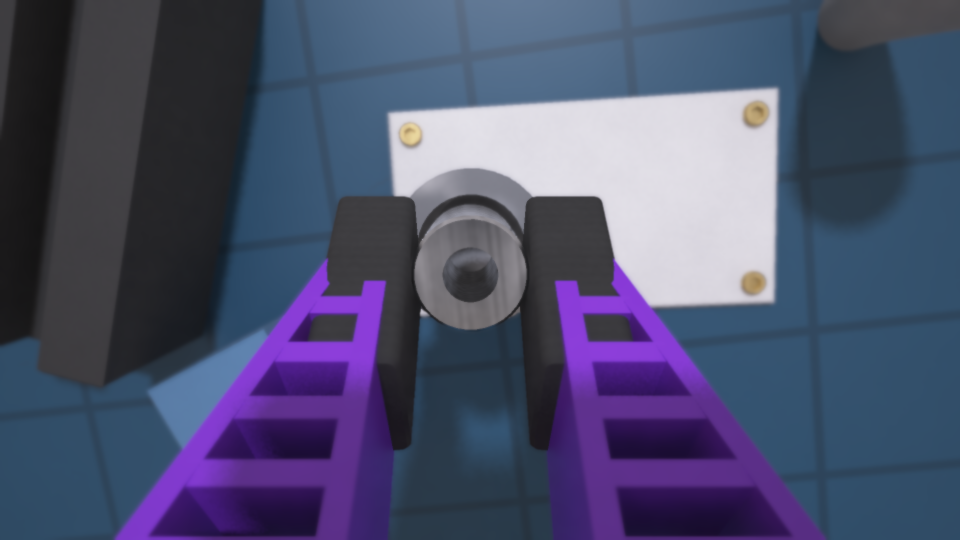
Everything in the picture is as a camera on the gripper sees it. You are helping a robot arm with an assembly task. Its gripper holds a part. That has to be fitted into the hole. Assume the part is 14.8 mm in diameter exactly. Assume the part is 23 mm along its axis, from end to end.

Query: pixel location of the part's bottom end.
[470, 250]

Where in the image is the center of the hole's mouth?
[470, 249]

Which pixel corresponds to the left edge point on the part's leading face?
[424, 250]

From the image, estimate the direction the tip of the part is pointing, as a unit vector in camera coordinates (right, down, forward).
[0.00, -0.17, 0.99]

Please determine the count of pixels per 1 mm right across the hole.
6.2

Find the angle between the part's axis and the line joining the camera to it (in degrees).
8°

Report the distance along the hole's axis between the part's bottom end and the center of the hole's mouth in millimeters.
Unclear when looking along the axis: about 0 to 9 mm. A side view would settle it.

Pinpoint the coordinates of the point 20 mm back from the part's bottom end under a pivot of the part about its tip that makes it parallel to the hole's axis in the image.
[459, 268]

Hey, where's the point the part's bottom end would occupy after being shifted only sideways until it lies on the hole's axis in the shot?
[470, 249]

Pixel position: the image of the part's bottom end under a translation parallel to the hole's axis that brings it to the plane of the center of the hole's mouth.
[470, 250]

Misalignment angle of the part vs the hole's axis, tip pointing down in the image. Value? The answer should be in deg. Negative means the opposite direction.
-1

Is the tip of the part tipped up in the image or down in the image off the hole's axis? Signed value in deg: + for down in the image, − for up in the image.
-1

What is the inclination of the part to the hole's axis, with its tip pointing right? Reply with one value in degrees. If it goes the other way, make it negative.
-4

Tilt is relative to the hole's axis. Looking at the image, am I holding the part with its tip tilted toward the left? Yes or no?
Yes
